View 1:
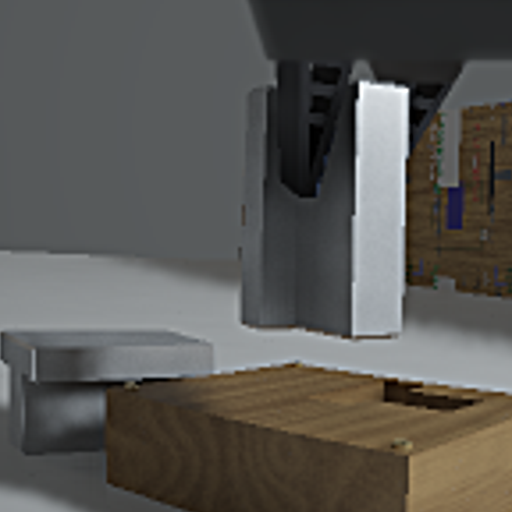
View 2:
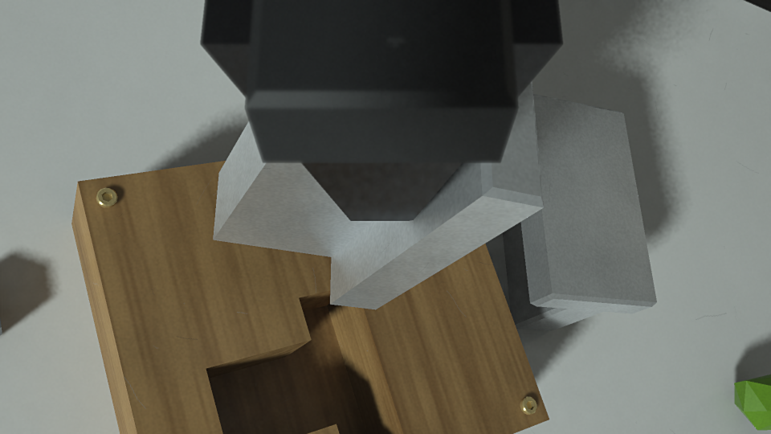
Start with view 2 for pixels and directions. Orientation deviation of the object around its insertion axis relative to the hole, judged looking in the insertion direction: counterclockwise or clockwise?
clockwise
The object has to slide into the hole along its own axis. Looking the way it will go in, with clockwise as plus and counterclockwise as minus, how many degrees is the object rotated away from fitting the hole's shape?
+20°
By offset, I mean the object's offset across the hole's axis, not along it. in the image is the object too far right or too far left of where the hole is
too far left
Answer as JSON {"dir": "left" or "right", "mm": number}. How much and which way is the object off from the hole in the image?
{"dir": "left", "mm": 10.4}
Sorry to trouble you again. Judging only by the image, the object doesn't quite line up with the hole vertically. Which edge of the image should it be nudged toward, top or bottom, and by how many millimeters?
Bottom, 33.7 mm
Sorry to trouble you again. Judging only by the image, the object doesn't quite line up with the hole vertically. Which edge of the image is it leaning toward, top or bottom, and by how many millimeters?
Top, 33.7 mm
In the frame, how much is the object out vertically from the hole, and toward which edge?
33.7 mm, toward the top edge
